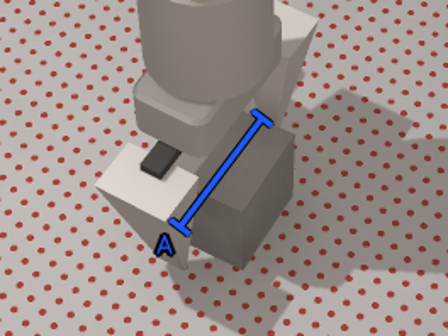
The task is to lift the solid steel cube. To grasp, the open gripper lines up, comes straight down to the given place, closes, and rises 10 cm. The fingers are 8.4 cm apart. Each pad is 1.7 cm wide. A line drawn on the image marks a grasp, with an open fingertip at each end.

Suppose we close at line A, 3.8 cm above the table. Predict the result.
It's held firmly, and lifts cleanly.
